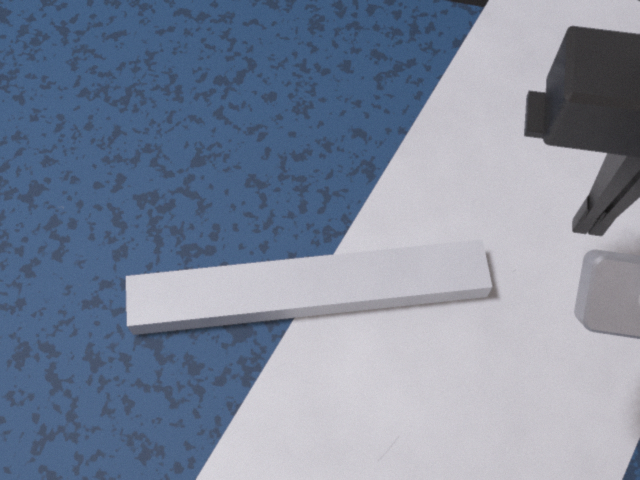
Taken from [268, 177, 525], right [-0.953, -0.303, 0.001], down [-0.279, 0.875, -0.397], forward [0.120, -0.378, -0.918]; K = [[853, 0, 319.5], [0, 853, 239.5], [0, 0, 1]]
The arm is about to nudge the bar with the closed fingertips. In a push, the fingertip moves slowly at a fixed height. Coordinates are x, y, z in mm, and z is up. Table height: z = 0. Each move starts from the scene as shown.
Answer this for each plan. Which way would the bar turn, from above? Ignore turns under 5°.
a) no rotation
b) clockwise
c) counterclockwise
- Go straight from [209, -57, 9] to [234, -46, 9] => a
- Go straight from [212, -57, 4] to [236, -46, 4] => a
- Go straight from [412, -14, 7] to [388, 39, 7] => c
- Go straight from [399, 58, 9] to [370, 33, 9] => a
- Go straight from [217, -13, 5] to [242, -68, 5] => c
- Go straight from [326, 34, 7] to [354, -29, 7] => b
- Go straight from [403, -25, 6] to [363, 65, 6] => c
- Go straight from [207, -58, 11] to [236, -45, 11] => a
